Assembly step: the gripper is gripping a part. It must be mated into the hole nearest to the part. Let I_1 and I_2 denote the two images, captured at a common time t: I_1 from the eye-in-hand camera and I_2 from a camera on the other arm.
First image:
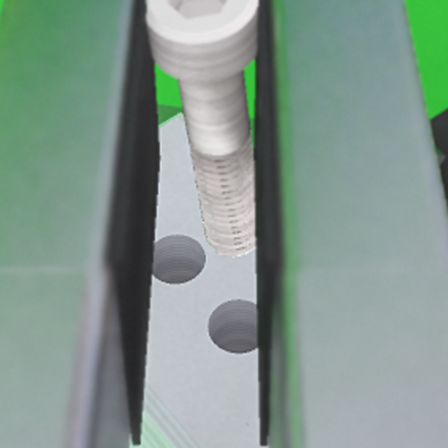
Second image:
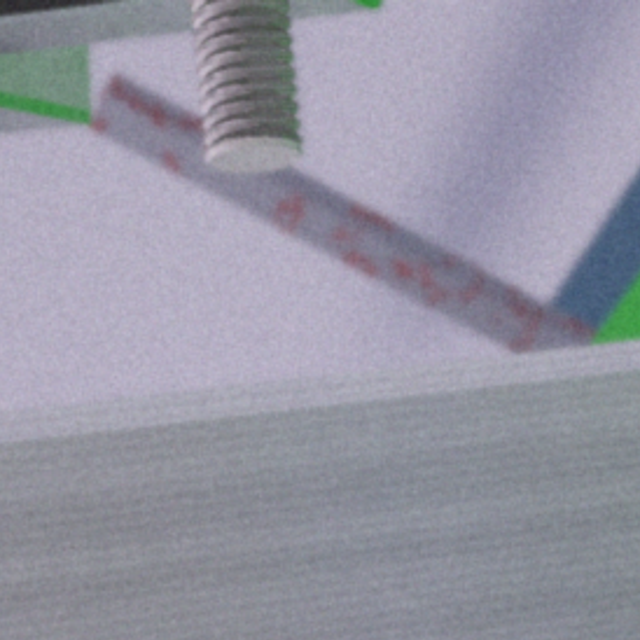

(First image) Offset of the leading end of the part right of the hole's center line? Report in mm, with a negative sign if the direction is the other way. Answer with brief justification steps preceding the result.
Leading end at [233, 234], hole at [238, 326]
Gap along the axis ≈ 13.9 mm
Pushed straight in, it lands at [235, 305]
Its miss has a component of 2.5 px left
Scale that way ≈ 8.99 px/mm
Offset = 2.5 / 8.99 = 0.3 mm
Answer: -0.3
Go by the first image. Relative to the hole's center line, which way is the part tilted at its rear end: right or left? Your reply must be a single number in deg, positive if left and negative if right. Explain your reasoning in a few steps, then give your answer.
Leading end at [233, 234]
30 mm back along its center line: [203, 25]
If it were straight, that would be at [228, 24]
The difference has a component of 25.2 px left
At about 12.16 px/mm, that's 25.2 / 12.16 = 2.1 mm
Its rear end leans asin(2.1 / 30) = 4° that way, so its leading end points right
Answer: 4
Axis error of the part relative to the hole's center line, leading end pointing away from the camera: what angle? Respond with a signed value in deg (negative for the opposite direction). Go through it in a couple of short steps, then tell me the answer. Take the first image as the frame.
If it were straight, the part would be seen about 35° from end-on
It's seen about 35° from end-on
Its rear end leans 35 - 35 = 0°
Answer: 0
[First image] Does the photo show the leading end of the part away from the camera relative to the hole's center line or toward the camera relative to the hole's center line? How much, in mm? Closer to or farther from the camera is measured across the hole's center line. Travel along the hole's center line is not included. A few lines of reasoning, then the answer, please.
The first image: leading end at [233, 234], hole at [238, 326]
The second image: leading end at [255, 159], hole at [249, 405]
Let g be the gap along the axis, d the offset away from the first image's camera, and s the offset to the right in the first image
s ≈ -0.3 mm
In the first image it looks 9.3 mm out along the axis: 0.51 g + 0.86 d = 9.3
In the second image it looks 14.0 mm out along the axis: 1.0 g + 0.05 d + 0.07 s = 14.0
Solving: g = 13.9 mm, d = 2.6 mm
Answer: away, 2.6 mm
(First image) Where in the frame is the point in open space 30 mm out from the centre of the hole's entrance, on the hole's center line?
[235, 155]
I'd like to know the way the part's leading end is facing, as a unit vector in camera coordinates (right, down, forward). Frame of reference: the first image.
[0.10, 0.64, 0.77]
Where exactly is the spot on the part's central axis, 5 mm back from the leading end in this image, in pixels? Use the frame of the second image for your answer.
[246, 73]
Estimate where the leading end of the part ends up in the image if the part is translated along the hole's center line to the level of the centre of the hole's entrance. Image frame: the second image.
[288, 398]
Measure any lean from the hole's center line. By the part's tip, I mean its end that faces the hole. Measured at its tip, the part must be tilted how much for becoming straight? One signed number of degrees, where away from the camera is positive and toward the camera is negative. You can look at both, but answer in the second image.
+3°
